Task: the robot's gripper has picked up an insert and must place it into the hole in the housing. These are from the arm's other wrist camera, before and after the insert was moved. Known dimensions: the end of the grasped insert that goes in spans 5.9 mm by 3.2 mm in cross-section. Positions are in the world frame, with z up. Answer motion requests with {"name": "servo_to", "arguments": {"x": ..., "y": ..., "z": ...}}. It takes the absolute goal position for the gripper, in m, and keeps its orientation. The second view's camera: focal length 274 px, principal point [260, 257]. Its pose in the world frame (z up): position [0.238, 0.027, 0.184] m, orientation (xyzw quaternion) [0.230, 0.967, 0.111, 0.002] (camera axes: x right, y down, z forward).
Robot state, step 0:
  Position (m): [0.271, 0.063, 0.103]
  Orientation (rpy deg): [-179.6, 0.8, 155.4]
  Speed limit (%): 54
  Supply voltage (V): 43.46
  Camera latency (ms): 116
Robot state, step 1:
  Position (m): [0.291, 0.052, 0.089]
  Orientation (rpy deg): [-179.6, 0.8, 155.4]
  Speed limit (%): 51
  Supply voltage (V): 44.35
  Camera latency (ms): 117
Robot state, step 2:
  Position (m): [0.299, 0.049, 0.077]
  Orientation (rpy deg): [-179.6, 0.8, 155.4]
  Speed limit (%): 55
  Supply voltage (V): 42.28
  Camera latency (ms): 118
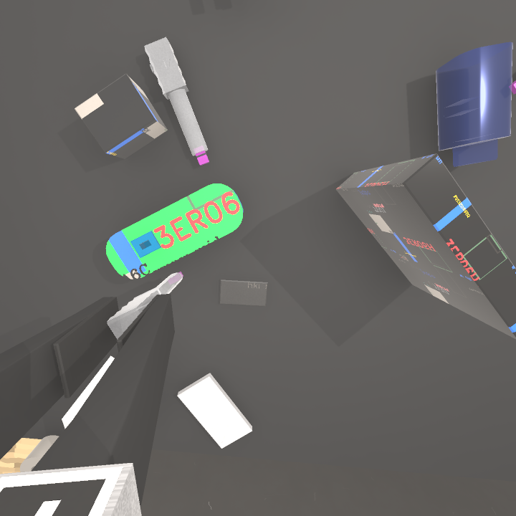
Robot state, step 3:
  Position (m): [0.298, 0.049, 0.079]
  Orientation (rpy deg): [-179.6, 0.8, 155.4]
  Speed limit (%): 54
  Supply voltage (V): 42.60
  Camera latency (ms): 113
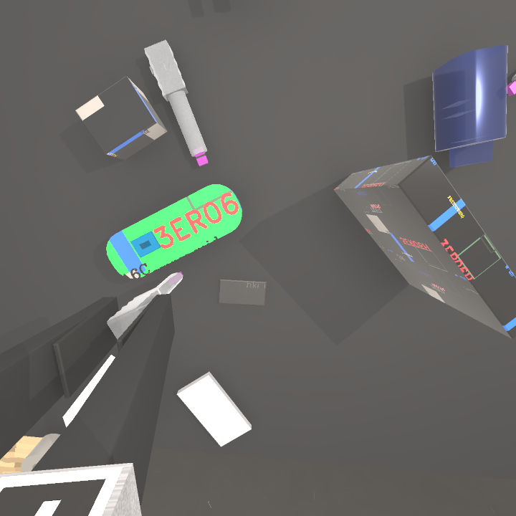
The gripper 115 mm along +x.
{"name": "servo_to", "arguments": {"x": 0.413, "y": 0.049, "z": 0.079}}
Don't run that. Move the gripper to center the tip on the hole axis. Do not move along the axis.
{"name": "servo_to", "arguments": {"x": 0.306, "y": 0.024, "z": 0.079}}
